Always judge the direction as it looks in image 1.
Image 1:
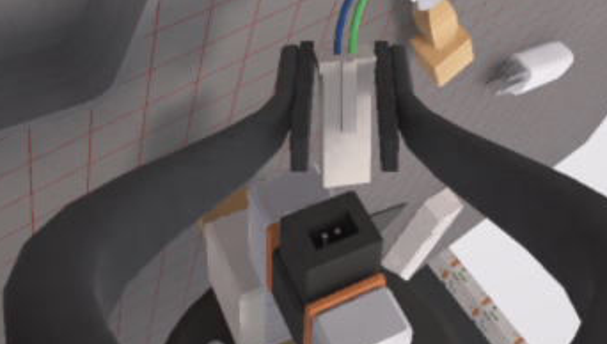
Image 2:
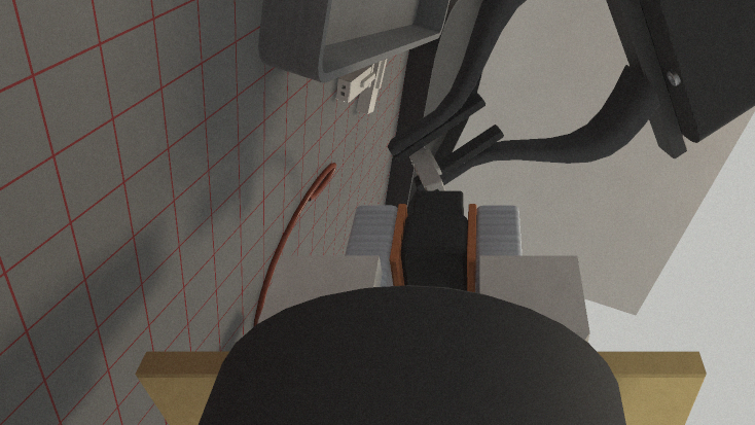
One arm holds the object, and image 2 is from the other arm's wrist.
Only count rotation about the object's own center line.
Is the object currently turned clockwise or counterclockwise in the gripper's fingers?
Counterclockwise
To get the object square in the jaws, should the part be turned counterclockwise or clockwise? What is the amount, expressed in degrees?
12° clockwise
